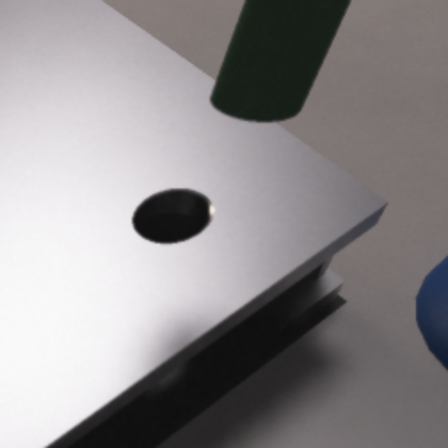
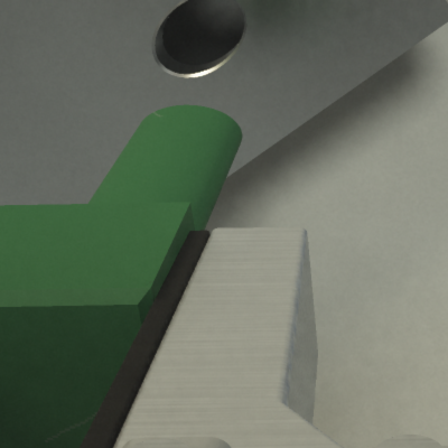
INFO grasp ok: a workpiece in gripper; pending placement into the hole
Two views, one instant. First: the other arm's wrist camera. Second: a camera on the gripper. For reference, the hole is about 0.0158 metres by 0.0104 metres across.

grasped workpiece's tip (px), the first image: [256, 102]
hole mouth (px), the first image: [173, 215]
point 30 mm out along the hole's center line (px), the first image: [225, 60]
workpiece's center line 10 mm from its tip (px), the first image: [280, 43]
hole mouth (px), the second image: [198, 35]
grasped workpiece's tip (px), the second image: [190, 134]
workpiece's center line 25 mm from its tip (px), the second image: [143, 222]
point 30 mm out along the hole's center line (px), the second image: [149, 99]
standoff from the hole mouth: 27.3 mm
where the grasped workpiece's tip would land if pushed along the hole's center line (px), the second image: [228, 72]
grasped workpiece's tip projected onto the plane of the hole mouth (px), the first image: [203, 240]

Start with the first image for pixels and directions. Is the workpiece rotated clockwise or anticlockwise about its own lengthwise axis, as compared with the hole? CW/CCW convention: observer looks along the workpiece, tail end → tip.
clockwise

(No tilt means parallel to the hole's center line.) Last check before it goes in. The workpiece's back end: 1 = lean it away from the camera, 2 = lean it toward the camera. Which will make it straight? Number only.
1

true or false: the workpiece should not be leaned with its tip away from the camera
true

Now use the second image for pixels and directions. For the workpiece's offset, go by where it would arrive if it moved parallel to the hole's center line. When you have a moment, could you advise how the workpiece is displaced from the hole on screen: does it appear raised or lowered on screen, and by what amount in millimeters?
Lowered, 5.8 mm
